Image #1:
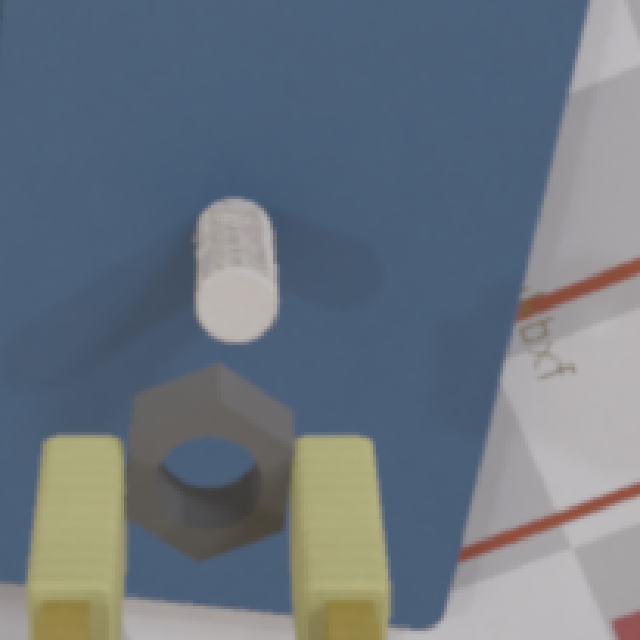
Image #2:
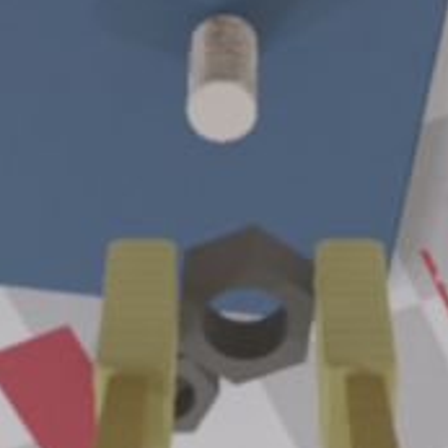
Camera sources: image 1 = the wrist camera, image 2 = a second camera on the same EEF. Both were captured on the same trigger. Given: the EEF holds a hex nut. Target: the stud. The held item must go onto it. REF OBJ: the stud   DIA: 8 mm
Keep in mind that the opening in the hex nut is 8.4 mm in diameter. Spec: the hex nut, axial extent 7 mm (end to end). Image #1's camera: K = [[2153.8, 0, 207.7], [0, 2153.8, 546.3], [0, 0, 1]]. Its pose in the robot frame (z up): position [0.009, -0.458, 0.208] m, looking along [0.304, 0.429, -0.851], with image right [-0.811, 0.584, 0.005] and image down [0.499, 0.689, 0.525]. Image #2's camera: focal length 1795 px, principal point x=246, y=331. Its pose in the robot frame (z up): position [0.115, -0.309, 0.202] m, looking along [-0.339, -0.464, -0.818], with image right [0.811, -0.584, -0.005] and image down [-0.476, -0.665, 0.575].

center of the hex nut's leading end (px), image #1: x=208, y=441
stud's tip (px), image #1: x=236, y=306
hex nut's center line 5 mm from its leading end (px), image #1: x=208, y=472
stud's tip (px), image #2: x=222, y=111
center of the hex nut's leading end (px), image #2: x=245, y=285
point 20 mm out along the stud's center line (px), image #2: x=219, y=203
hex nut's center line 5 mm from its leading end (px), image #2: x=245, y=314
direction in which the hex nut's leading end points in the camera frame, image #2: [0.00, -0.58, 0.82]
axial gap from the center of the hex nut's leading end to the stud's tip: 31 mm
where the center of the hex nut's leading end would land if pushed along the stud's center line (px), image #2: x=247, y=132
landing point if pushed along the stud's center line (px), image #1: x=206, y=280
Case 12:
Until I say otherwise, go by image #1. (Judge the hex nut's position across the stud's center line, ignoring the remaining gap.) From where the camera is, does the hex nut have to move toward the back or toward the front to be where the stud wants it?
back
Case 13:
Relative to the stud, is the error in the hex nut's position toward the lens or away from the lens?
Toward the lens
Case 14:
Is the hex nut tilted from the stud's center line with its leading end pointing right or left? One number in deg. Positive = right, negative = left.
0
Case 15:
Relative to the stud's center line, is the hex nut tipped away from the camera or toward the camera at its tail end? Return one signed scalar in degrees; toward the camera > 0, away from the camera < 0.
0
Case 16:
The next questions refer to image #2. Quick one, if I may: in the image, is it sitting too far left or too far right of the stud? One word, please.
right
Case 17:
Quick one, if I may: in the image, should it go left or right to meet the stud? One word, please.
left
